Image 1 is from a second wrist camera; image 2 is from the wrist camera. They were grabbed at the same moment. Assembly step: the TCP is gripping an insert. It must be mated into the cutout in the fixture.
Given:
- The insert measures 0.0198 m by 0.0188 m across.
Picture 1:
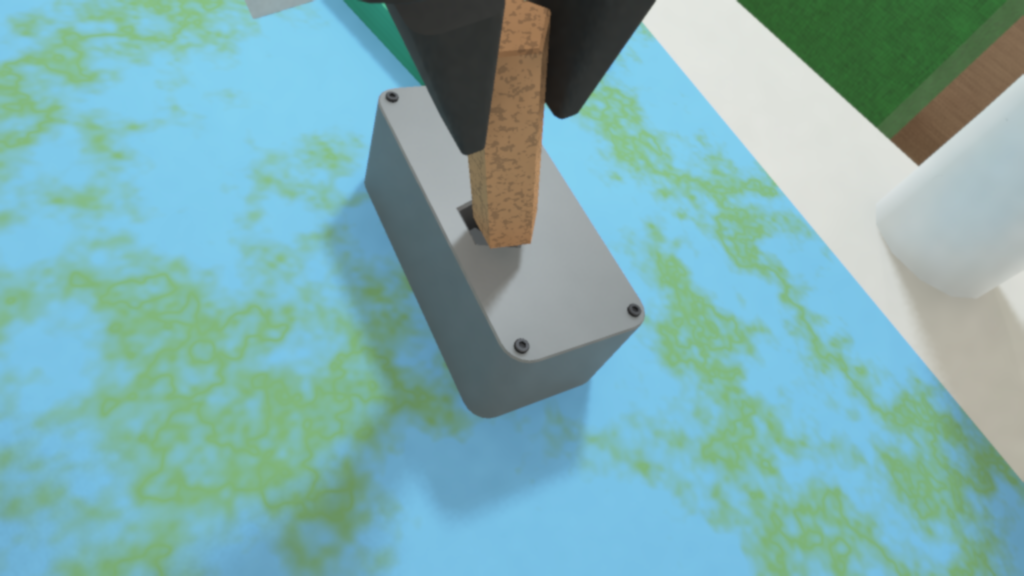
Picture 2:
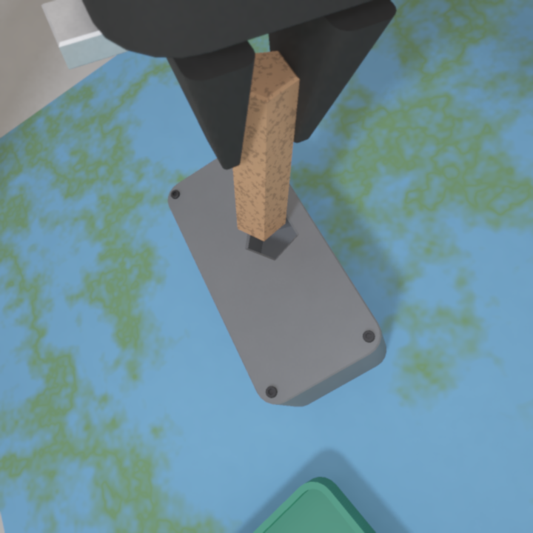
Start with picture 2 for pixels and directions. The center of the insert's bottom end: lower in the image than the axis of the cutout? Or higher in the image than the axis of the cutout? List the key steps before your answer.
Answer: Tip at (260, 220), cutout at (270, 233)
Gap along the axis ≈ 4.6 mm
Pushed straight in, it lands at (263, 224)
Its miss has a component of 9.4 px toward the top of the picture
Scale that way ≈ 2.19 px/mm
Offset = 9.4 / 2.19 = 4.3 mm
=> higher
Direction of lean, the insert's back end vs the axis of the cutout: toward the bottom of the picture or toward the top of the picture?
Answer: up
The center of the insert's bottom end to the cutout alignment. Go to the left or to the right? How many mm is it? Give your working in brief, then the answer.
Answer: Tip at (260, 220), cutout at (270, 233)
Gap along the axis ≈ 4.6 mm
Pushed straight in, it lands at (263, 224)
Its miss has a component of 6.5 px to the left
Scale that way ≈ 2.29 px/mm
Offset = 6.5 / 2.29 = 2.8 mm
=> right, 2.8 mm
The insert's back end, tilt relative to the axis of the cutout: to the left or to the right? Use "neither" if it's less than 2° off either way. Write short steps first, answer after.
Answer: Tip at (260, 220)
50 mm back along its center line: (261, 135)
If it were straight, that would be at (213, 157)
The difference has a component of 45.1 px to the right
At about 3.03 px/mm, that's 45.1 / 3.03 = 14.9 mm
Its back end leans asin(14.9 / 50) = 17° that way, so its tip points to the left
=> right
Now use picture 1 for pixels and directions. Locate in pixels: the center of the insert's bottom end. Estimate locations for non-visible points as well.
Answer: (506, 223)
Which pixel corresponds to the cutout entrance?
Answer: (493, 220)
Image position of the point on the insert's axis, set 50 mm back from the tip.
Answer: (505, 108)
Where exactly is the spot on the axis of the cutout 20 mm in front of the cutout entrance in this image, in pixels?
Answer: (513, 177)
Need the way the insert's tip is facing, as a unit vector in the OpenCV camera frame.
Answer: [0.00, 0.45, 0.89]
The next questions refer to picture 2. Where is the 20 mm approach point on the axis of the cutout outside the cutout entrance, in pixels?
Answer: (255, 213)
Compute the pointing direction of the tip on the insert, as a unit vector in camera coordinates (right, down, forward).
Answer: [0.00, 0.45, 0.89]
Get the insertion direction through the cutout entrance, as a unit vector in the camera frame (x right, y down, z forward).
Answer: [0.30, 0.30, 0.91]
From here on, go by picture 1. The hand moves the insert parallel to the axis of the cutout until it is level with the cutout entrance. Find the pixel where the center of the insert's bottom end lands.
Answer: (502, 233)
